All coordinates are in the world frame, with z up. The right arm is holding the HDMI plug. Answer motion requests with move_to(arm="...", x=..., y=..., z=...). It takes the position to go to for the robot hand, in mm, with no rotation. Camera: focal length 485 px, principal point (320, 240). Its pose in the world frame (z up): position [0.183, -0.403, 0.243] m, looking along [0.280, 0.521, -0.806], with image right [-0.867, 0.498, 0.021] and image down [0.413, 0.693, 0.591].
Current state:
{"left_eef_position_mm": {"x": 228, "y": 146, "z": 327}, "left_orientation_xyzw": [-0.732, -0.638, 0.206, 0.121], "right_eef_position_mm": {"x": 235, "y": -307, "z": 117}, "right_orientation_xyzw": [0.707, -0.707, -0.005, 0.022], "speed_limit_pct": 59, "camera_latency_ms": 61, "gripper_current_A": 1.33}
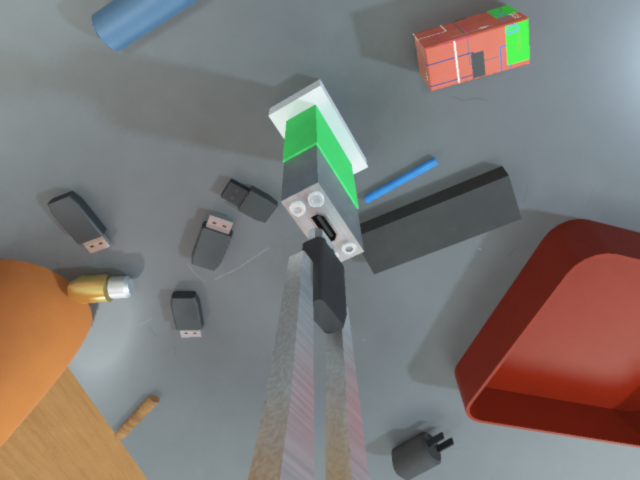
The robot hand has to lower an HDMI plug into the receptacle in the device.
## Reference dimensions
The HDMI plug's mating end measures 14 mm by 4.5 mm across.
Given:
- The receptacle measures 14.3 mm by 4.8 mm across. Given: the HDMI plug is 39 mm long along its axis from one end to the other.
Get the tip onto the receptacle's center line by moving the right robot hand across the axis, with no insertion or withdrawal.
move_to(arm="right", x=234, y=-306, z=117)
